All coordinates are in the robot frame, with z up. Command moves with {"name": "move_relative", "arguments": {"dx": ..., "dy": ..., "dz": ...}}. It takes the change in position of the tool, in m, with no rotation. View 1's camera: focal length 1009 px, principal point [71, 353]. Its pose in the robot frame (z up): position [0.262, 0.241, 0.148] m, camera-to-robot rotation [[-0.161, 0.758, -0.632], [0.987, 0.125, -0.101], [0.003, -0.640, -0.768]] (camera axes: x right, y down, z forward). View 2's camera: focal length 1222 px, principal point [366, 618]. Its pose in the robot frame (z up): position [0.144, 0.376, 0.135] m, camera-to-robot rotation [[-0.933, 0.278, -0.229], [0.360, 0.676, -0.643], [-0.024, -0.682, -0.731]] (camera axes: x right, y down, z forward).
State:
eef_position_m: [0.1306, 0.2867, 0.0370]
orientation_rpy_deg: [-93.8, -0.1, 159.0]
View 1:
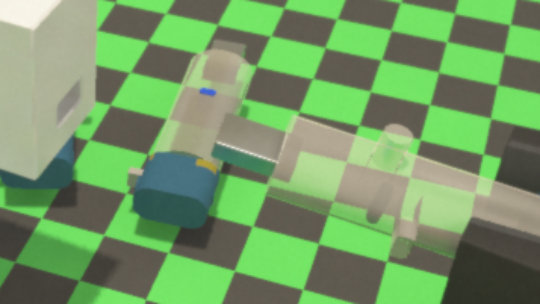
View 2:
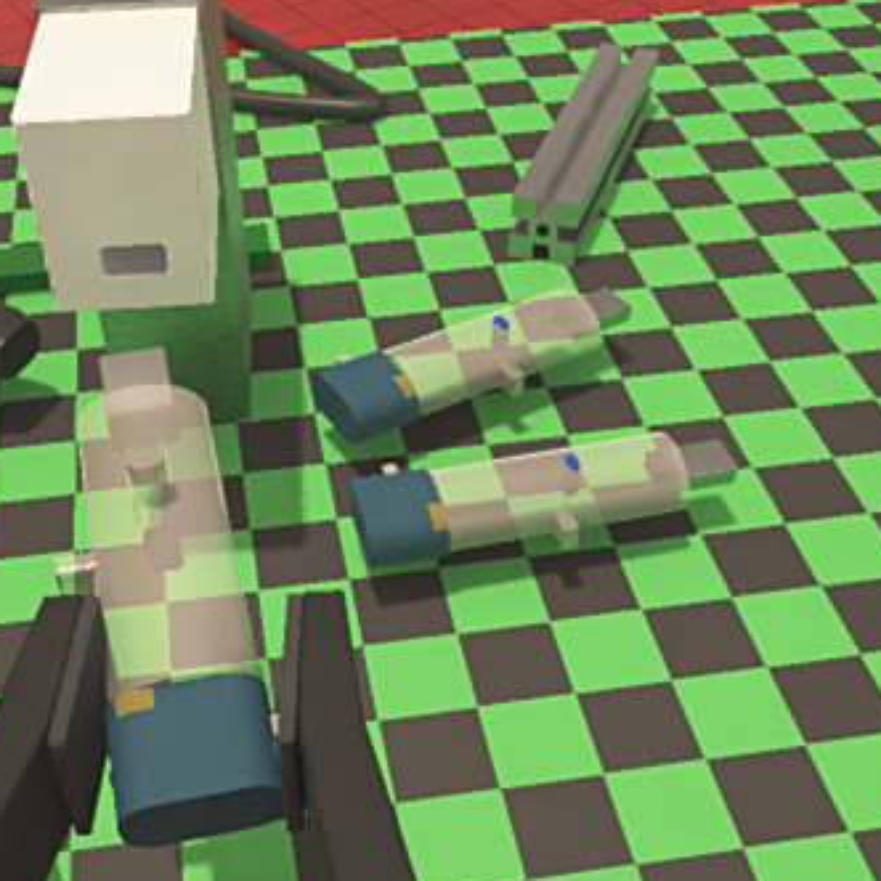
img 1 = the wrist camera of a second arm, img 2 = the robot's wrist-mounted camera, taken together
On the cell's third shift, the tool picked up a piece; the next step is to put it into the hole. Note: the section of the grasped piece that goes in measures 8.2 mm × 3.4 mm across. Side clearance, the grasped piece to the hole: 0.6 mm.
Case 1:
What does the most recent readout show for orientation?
[-93.8, -0.1, 159.0]
